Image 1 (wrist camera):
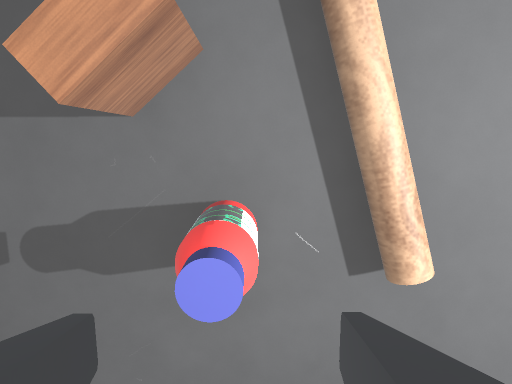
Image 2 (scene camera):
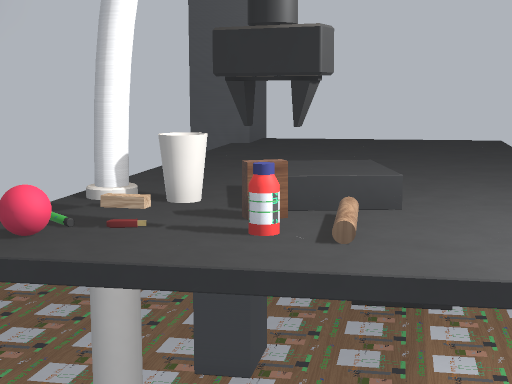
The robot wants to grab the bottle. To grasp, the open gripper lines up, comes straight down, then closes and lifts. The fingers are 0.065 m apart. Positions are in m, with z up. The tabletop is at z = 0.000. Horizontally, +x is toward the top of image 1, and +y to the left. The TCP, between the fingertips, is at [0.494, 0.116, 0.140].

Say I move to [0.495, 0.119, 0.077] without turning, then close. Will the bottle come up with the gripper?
Yes
